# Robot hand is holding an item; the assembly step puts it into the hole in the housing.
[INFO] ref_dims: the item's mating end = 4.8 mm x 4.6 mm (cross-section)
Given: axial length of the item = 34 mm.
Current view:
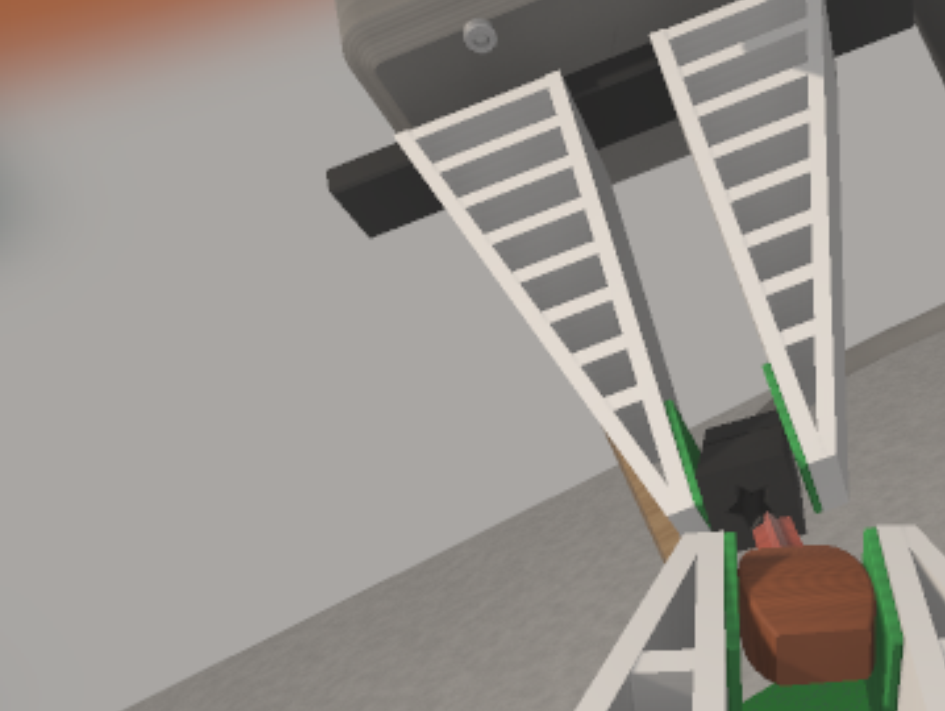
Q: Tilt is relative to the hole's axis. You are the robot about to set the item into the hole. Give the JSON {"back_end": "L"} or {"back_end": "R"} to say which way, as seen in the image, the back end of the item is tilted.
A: {"back_end": "R"}
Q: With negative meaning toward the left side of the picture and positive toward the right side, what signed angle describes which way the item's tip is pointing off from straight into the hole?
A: -7°
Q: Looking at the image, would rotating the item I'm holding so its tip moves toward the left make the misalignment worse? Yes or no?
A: Yes
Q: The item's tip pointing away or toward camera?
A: away
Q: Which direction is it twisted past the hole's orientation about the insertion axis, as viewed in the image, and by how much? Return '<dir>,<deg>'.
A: clockwise,15
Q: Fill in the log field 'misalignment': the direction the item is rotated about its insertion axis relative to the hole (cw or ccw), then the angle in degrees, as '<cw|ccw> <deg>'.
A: cw 15
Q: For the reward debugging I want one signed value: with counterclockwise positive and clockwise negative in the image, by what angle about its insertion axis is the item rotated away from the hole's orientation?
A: -15°
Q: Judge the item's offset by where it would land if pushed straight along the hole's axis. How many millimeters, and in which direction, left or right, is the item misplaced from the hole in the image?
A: 2.6 mm, right
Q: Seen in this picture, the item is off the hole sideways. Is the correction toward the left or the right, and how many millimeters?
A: Toward the left, 2.6 mm
